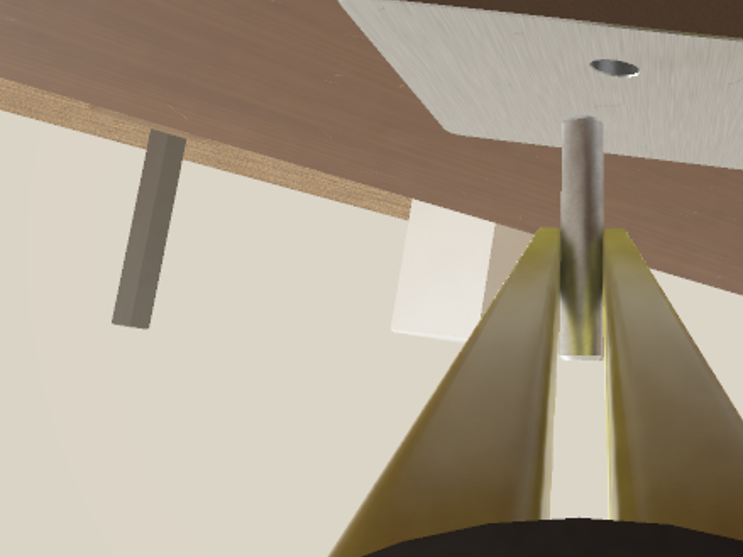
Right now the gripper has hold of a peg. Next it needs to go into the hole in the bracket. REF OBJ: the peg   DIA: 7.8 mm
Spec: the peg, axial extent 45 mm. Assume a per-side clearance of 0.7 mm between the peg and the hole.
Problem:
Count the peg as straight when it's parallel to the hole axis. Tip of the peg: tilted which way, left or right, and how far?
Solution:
8° to the left
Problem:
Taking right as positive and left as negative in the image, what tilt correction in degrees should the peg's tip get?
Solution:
8°
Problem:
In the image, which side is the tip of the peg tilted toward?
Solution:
Left
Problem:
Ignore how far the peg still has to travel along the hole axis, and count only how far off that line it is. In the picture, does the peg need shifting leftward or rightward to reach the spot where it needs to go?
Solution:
It needs shifting rightward.
